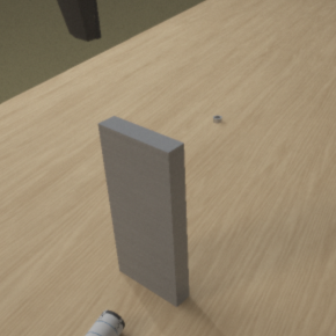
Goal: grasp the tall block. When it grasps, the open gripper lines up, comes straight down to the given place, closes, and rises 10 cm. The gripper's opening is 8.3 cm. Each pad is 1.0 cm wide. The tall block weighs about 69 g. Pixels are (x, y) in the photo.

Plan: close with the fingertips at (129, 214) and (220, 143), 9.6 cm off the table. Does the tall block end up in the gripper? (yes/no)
yes
